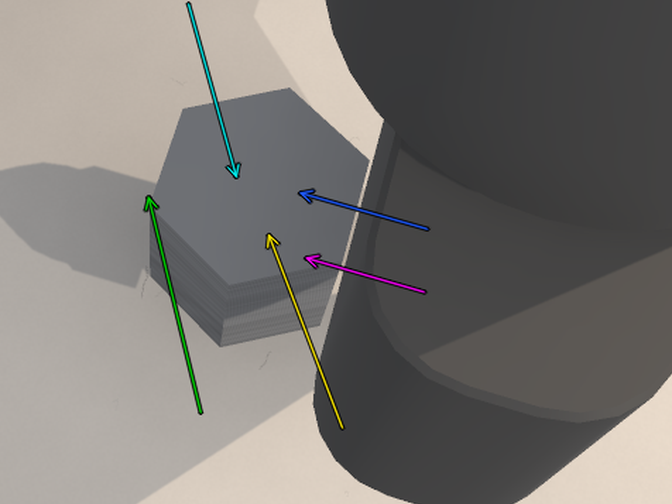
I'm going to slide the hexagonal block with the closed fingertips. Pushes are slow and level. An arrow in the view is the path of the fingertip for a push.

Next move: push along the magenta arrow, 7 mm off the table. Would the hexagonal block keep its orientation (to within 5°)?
Yes
